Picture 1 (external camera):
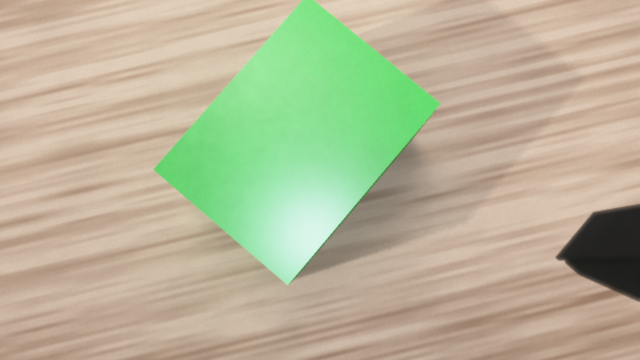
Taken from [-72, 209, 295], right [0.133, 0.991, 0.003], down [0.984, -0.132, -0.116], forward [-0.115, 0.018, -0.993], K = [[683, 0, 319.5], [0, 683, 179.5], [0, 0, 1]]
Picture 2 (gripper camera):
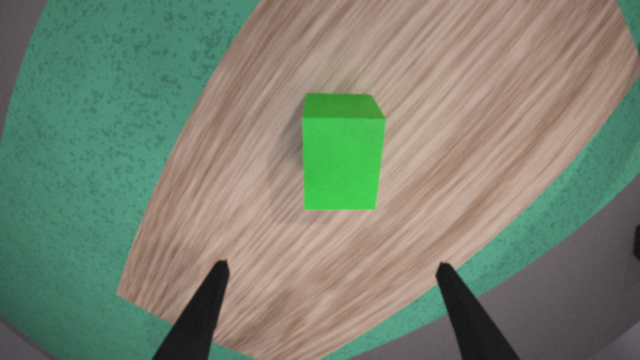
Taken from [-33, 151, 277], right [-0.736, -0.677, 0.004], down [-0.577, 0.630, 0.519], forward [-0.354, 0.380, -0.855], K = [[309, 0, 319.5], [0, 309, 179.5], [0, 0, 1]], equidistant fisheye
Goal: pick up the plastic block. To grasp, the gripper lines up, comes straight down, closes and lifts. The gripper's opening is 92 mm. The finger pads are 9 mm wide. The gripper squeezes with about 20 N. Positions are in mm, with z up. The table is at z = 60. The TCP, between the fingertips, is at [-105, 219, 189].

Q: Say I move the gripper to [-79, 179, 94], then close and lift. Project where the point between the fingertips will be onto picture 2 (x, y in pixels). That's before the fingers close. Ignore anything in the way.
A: [342, 97]

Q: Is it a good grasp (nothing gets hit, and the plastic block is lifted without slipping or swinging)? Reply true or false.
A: false
